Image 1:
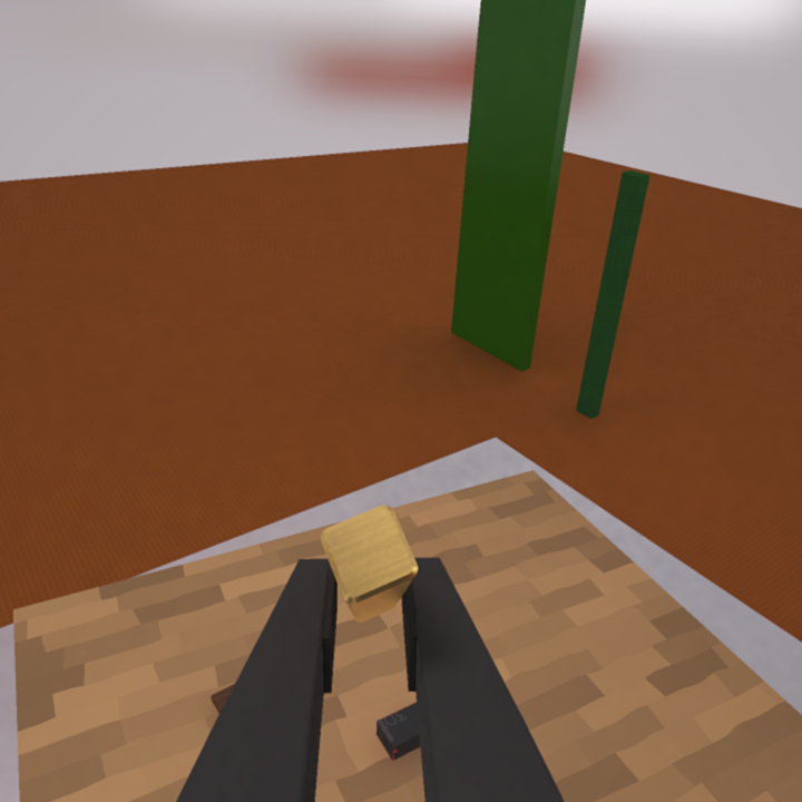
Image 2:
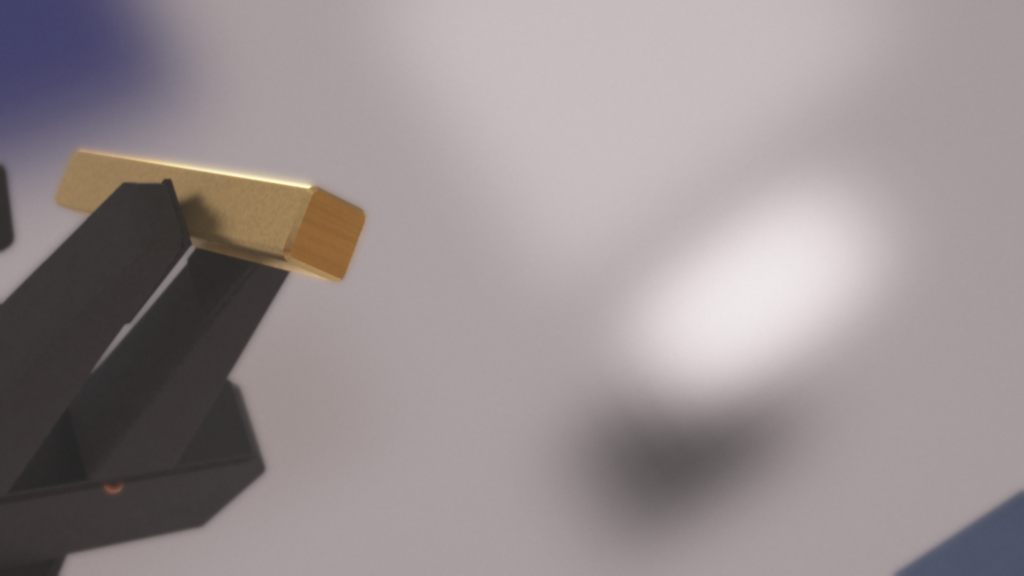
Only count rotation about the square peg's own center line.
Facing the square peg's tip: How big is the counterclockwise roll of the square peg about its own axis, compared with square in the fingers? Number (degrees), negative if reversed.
-22.5

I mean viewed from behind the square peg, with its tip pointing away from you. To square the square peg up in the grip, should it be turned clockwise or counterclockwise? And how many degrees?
Clockwise, 22.5°

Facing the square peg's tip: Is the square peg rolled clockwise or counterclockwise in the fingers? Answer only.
Clockwise

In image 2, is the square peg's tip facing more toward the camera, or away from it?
Toward

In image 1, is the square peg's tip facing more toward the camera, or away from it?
Away

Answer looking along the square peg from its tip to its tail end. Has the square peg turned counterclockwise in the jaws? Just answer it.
No
